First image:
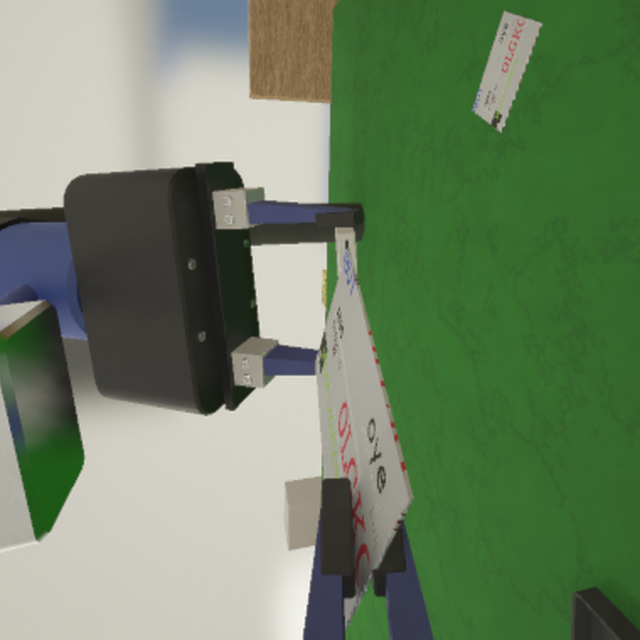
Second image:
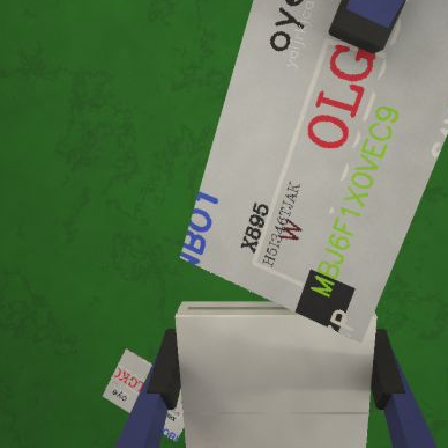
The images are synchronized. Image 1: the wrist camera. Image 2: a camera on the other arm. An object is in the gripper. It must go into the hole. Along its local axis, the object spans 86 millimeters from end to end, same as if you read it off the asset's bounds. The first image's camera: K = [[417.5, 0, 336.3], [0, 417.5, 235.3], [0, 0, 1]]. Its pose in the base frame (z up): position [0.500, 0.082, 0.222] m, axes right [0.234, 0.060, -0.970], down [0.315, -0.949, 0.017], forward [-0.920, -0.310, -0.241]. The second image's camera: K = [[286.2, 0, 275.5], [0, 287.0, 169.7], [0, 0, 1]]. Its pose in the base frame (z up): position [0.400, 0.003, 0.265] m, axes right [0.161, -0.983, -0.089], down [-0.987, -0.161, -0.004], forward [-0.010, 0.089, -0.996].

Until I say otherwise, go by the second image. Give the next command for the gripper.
Tilt the object's back end 18° left and 3° closer to the camera, pivoting on its tip. Roll it 16° counterclockwise, as seen from its back end. Move the object 3.4 mm right and 7.8 mm farther from the camera. Then slide it straight in.
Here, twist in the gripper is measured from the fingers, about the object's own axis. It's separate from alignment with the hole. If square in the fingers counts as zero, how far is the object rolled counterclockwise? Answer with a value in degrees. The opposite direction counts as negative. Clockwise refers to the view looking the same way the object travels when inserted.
-16
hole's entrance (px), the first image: [350, 306]
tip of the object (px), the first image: [331, 308]
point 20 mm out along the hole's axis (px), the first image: [354, 326]
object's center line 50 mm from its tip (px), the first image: [347, 423]
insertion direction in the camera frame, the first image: [-0.03, -0.18, 0.98]
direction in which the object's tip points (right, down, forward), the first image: [-0.10, -0.46, 0.88]
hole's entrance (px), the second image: [275, 308]
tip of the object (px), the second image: [264, 297]
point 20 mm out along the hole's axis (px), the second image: [275, 247]
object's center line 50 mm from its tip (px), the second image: [324, 120]
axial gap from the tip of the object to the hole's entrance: 9.5 mm
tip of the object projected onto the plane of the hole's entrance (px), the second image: [264, 327]
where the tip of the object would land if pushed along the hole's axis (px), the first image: [330, 300]
